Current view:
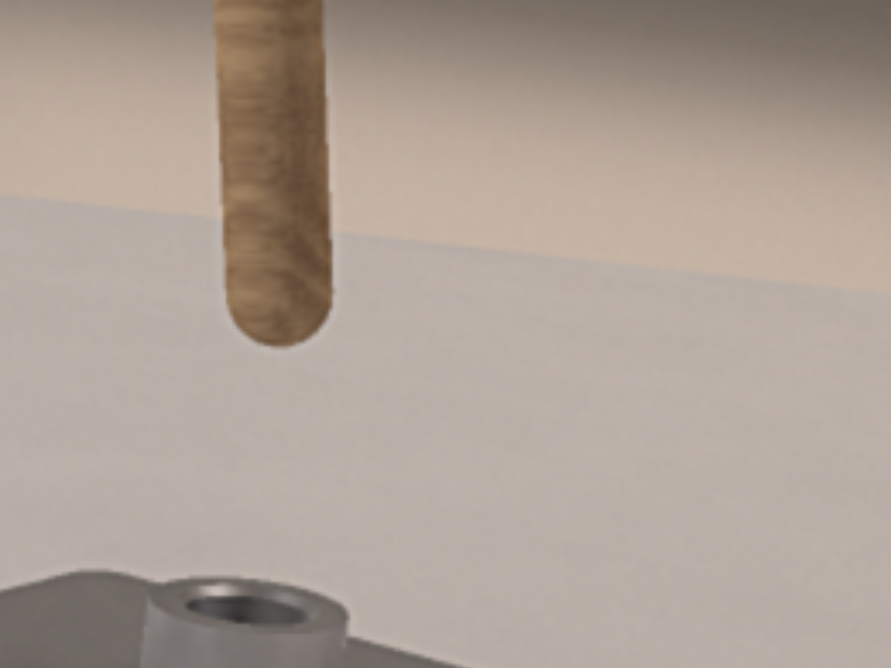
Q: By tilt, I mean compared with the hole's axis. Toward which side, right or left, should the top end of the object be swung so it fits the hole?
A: right
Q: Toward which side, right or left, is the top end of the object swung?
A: left
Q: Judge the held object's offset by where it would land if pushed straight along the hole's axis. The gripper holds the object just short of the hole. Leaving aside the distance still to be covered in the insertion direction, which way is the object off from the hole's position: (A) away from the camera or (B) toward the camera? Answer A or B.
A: A
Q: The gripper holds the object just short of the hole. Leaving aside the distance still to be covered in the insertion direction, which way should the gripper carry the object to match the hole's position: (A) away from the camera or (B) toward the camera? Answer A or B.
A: B
